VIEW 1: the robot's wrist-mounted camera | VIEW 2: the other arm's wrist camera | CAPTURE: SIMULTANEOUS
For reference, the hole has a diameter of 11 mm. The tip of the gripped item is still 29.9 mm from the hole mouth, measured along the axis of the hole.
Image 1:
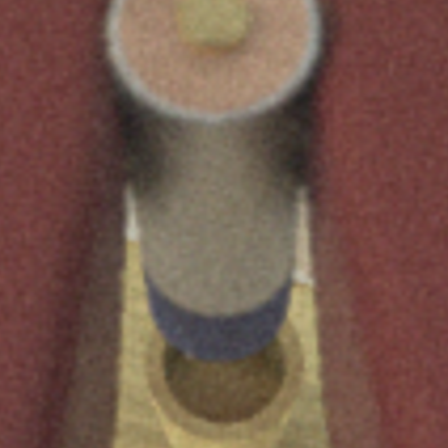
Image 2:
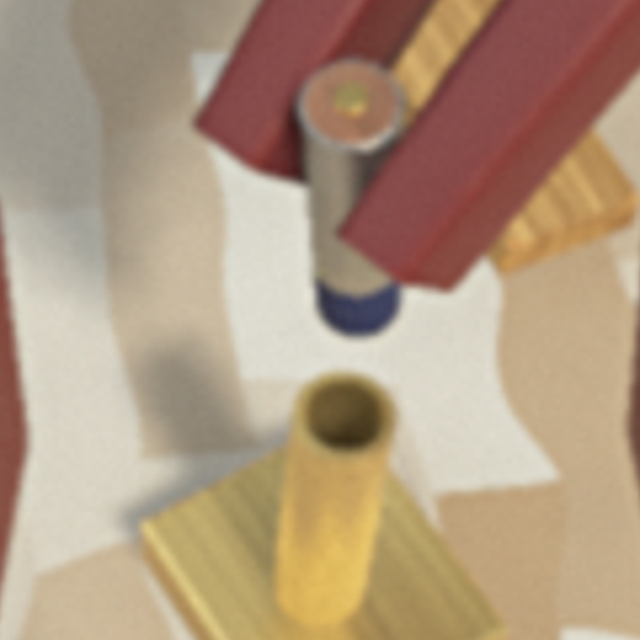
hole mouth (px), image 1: x=224, y=361
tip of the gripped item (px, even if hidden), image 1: x=218, y=293
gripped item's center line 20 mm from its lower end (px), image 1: x=217, y=196
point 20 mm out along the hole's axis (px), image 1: x=224, y=330
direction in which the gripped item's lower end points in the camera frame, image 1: [0.06, 0.40, 0.92]
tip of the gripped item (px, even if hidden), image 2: x=358, y=301
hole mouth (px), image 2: x=344, y=415
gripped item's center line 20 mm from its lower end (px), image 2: x=355, y=219
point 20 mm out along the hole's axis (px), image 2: x=356, y=336
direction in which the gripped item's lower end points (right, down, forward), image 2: [0.08, 0.42, 0.91]
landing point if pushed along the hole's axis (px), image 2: x=340, y=423
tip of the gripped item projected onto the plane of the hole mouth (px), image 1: x=219, y=347
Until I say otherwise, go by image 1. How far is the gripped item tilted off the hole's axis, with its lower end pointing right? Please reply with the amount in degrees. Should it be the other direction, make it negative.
0.1
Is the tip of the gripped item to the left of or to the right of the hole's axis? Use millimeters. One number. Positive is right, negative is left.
-0.4
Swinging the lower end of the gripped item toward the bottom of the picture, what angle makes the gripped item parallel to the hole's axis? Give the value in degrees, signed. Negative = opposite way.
-8.3
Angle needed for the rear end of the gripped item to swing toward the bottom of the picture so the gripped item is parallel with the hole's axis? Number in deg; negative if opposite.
8.3
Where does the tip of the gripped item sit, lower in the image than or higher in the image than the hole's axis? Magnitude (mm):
higher, 1.3 mm
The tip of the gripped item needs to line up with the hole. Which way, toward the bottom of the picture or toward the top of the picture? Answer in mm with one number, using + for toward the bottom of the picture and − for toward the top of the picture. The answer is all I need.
1.3
